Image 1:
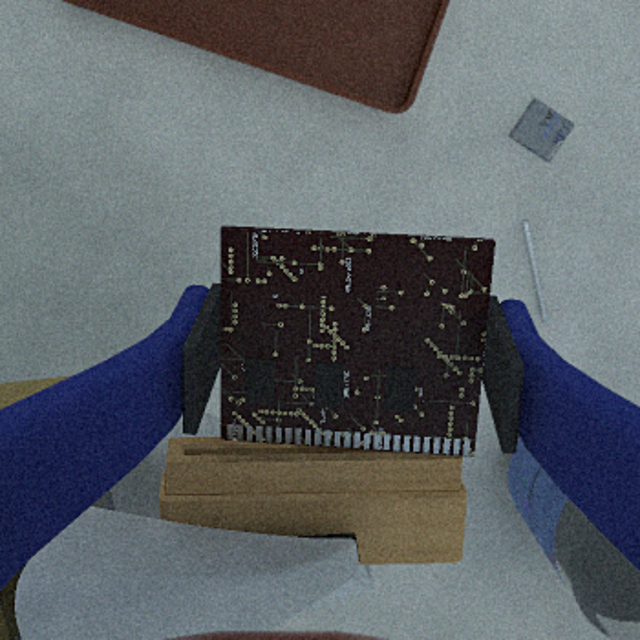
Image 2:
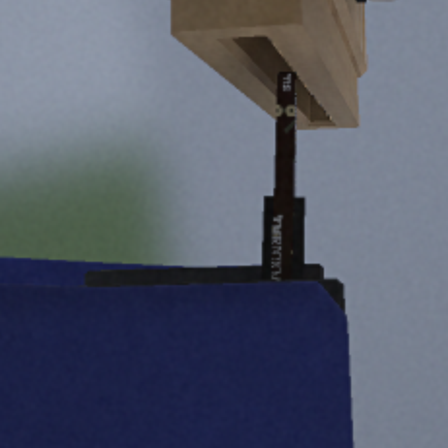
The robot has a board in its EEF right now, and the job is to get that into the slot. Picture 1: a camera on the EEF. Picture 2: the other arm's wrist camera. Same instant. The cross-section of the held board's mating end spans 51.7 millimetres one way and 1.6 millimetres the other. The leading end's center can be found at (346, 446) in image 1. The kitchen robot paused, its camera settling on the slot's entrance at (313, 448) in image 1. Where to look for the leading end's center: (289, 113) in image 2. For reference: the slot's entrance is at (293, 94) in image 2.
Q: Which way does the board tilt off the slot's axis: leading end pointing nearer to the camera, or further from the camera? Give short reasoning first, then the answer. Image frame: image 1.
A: Leading end at (346, 446)
30 mm back along its center line: (352, 313)
If it were straight, that would be at (351, 309)
The difference has a component of 3.2 px nearer to the camera
At about 1.92 px/mm, that's 3.2 / 1.92 = 1.7 mm
Its tail end leans asin(1.7 / 30) = 3° that way, so its leading end points further from the camera
Final answer: Further
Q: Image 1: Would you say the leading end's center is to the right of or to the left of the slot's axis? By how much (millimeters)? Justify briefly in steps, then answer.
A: Leading end at (346, 446), slot at (313, 448)
Gap along the axis ≈ 1.1 mm
Pushed straight in, it lands at (345, 451)
Its miss has a component of 32.3 px to the right
Scale that way ≈ 4.87 px/mm
Offset = 32.3 / 4.87 = 6.6 mm
Final answer: Right, 6.6 mm
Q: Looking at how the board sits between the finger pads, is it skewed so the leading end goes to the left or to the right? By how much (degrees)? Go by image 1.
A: 0°
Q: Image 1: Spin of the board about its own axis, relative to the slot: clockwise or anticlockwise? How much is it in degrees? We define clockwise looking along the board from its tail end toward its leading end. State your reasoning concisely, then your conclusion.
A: Across its leading end, its midline runs from (224, 438) to (470, 455)
Matched to the slot, that would run from (222, 448) to (467, 445)
So it's rolled about 8° clockwise
Final answer: Clockwise, 8°
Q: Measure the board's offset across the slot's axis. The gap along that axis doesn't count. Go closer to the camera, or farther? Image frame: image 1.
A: Farther.
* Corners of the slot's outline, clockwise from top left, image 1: (185, 446), (439, 443), (442, 450), (184, 453)
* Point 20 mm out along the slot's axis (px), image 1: (316, 358)
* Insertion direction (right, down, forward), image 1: [-0.02, 0.97, 0.26]
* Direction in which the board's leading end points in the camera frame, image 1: [-0.02, 0.95, 0.31]
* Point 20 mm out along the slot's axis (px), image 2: (299, 294)
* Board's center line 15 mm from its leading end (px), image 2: (285, 252)
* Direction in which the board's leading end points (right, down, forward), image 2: [0.03, -0.96, 0.26]
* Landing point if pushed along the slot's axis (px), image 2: (289, 104)
